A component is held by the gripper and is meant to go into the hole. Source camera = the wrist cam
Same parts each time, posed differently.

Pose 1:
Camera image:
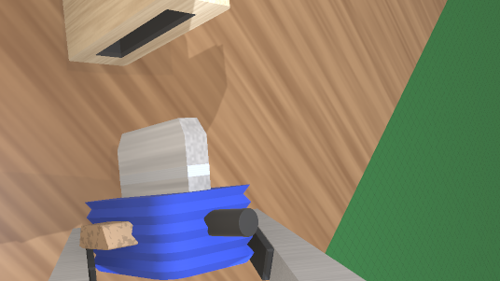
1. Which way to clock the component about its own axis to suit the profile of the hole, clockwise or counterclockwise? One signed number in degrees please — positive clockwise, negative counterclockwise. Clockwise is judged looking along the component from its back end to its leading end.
1

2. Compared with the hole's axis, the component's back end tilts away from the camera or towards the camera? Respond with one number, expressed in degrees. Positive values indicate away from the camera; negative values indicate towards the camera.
3

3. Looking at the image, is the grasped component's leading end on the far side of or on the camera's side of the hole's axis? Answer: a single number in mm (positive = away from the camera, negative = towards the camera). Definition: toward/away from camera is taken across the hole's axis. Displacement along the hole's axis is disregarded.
1.3

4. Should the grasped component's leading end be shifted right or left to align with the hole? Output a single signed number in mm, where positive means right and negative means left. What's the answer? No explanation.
-1.9
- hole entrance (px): [141, 36]

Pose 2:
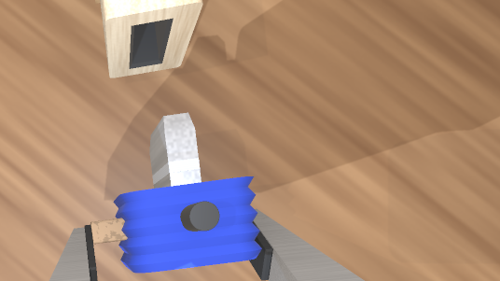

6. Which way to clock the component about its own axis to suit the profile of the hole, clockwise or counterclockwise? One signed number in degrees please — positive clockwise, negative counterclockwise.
-4

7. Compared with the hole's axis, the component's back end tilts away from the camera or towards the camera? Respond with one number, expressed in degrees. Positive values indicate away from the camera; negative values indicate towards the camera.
0

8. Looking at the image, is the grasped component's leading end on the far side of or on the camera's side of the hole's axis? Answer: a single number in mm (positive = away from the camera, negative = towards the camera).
6.2

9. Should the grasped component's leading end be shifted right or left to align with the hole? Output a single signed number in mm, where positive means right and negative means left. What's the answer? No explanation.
-2.8
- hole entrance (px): [148, 46]

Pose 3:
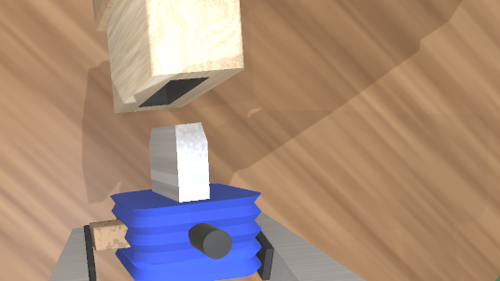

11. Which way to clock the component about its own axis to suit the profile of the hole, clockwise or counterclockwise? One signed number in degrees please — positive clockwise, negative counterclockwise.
3

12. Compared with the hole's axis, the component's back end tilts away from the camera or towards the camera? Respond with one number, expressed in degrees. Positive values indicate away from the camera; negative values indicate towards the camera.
7

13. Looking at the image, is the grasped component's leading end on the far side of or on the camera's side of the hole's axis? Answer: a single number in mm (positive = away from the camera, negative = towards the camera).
-2.0

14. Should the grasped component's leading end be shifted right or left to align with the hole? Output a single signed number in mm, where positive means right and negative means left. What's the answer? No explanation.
-0.5
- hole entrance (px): [169, 93]

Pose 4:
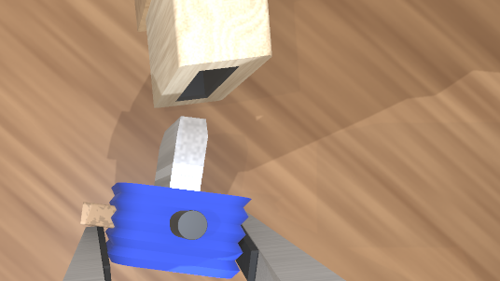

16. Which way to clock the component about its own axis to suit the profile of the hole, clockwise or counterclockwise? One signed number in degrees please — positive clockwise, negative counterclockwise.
0

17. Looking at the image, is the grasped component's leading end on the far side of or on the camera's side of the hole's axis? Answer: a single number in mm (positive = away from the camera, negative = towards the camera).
-3.8

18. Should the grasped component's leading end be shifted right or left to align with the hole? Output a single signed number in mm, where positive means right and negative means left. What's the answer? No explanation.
6.7
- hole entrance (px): [203, 85]

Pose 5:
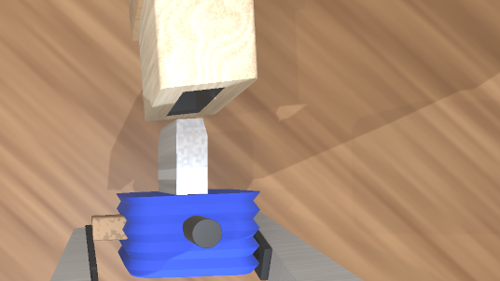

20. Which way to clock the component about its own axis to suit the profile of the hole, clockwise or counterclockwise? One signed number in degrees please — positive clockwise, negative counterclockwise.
-2

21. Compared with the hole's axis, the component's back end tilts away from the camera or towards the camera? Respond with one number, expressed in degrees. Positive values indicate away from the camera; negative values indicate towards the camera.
3

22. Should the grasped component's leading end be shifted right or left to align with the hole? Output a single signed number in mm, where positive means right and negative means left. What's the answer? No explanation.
3.7
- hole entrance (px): [192, 103]
